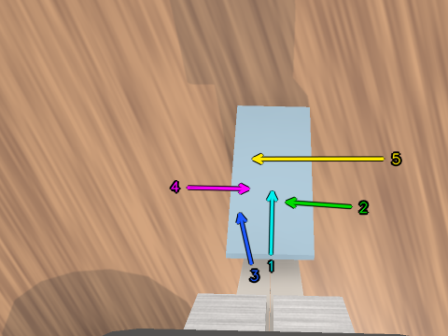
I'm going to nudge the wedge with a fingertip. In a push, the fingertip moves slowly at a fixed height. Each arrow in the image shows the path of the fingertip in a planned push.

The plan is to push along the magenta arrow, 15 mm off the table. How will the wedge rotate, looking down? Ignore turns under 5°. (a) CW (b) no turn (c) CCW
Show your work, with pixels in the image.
The push goes from (188, 187) to (247, 188).
In the image, it goes mostly right.
The center of mass is at (271, 188).
The push's line passes through the center of mass.
Pushing right, through the center of mass, slides it with almost no turn.
Answer: b
